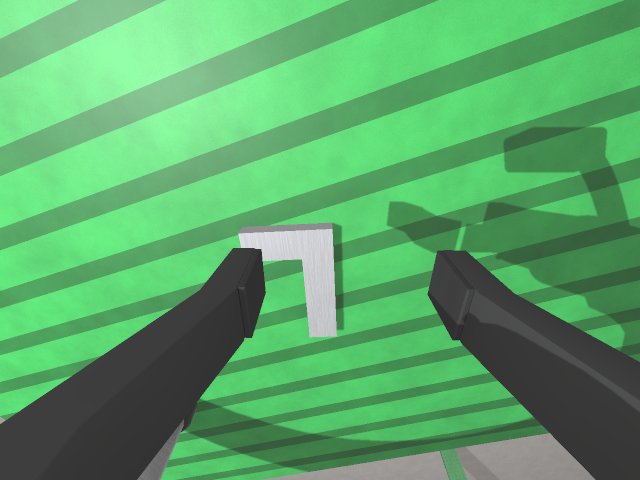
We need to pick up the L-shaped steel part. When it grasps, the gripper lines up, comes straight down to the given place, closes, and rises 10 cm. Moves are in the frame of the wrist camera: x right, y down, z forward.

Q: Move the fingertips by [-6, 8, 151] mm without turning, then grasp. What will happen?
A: A finger hits the L-shaped steel part on the way in.

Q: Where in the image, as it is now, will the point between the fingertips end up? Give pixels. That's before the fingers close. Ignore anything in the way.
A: [325, 261]

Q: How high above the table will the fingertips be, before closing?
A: 6 mm
